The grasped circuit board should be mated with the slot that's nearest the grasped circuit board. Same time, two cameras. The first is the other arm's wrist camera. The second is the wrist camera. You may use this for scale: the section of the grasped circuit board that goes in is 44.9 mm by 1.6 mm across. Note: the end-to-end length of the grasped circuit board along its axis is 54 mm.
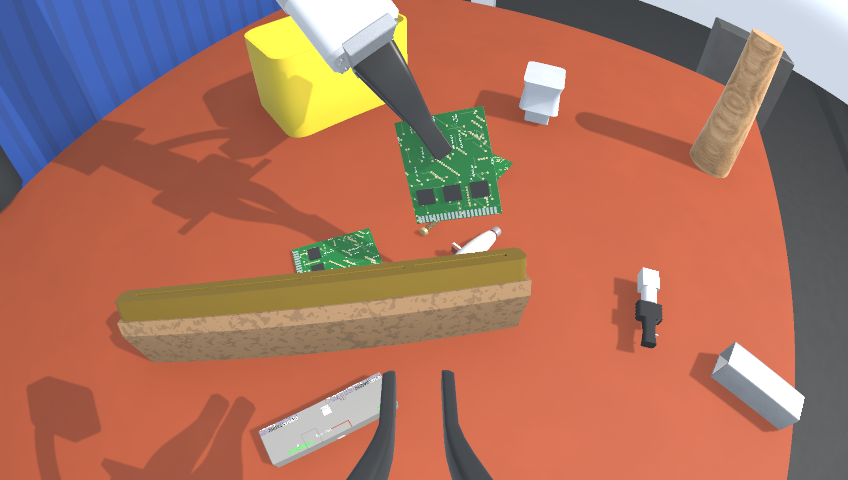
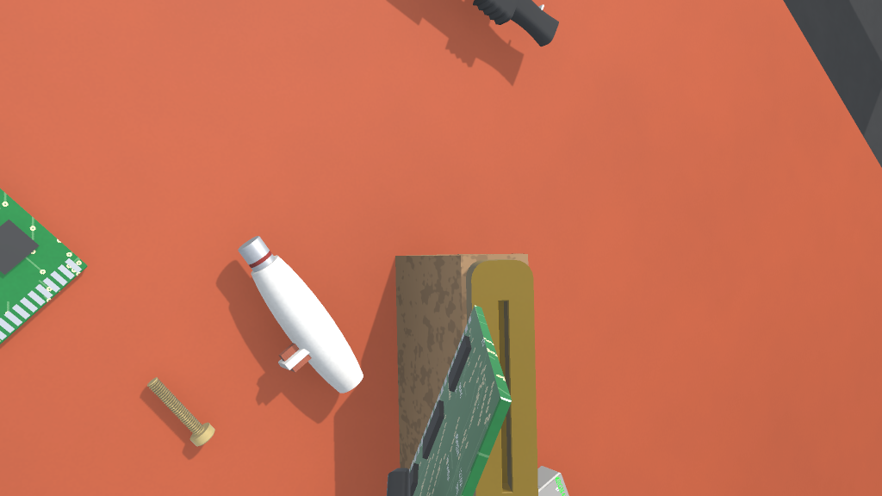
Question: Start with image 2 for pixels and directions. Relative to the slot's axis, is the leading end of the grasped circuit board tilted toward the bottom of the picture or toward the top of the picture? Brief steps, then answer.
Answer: Leading end at (439, 402)
30 mm back along its center line: (441, 467)
If it were straight, that would be at (451, 444)
The difference has a component of 24.2 px toward the bottom of the picture
At about 5.96 px/mm, that's 24.2 / 5.96 = 4.1 mm
Its rear end leans asin(4.1 / 30) = 8° that way, so its leading end points toward the top of the picture
Answer: up
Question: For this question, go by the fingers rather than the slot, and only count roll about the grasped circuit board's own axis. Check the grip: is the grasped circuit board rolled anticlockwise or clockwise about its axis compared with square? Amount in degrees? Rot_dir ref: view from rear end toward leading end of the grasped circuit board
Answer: 22° clockwise
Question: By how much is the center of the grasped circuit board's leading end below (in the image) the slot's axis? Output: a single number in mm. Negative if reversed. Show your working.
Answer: Leading end at (439, 402), slot at (505, 396)
Gap along the axis ≈ 15.9 mm
Pushed straight in, it lands at (435, 386)
Its miss has a component of 10.8 px toward the top of the picture
Scale that way ≈ 4.2 px/mm
Offset = 10.8 / 4.2 = 2.6 mm
Answer: -2.6
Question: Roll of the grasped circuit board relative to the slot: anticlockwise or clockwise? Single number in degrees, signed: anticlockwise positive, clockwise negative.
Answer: -22
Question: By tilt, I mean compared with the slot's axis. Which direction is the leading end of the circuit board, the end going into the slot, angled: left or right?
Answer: right
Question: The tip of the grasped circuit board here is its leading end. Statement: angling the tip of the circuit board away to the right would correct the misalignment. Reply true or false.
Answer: false
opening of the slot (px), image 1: (461, 260)
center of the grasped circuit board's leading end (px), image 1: (458, 218)
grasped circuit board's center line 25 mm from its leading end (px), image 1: (449, 171)
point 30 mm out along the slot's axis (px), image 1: (459, 201)
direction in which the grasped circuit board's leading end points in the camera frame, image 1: [0.21, 0.92, 0.32]
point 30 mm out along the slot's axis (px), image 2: (531, 431)
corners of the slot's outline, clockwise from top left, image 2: (498, 301), (507, 301), (511, 491), (502, 492)
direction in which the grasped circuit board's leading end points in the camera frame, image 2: [-0.01, -0.13, 0.99]
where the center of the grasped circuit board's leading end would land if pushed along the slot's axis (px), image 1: (459, 246)
